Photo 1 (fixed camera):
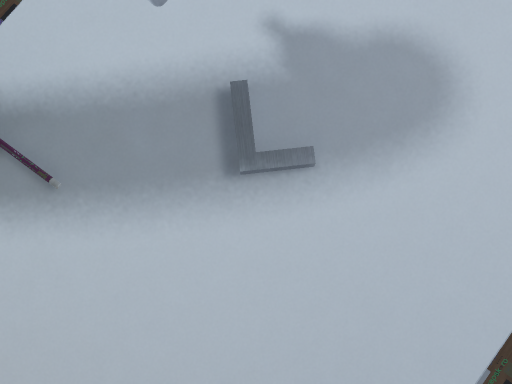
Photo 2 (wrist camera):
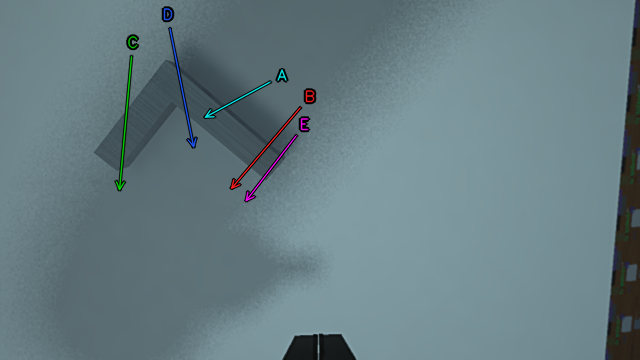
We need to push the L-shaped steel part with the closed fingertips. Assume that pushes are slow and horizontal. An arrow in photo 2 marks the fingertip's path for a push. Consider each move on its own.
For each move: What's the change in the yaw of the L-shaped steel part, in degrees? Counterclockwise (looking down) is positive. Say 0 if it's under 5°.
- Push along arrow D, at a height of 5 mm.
12
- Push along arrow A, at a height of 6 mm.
0
